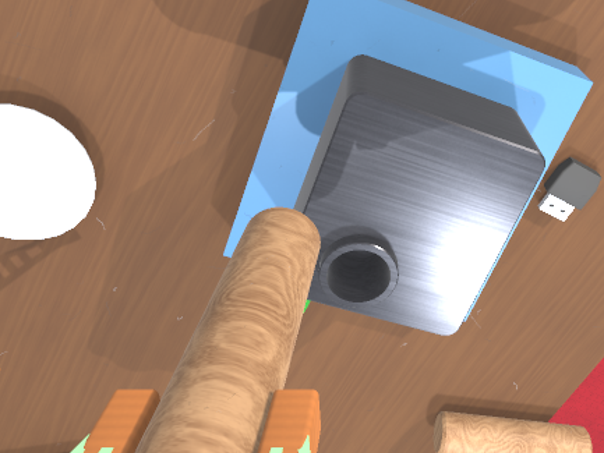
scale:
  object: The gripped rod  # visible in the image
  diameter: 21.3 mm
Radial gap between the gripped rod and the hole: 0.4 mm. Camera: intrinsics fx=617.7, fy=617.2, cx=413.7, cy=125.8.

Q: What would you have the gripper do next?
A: Tilt the gripped rod's rear end 5° right, pivoting on its leading end. Shift the gripped rod 24 mm right and 31 mm farther from the camera. Then slide it straight in.
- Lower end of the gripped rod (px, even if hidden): [283, 237]
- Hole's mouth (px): [358, 276]
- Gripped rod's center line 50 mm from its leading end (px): [235, 367]
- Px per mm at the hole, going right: 2.9
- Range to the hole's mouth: 21.9 cm
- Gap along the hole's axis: 26 mm
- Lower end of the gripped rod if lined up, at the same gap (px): [358, 328]
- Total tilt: 5°
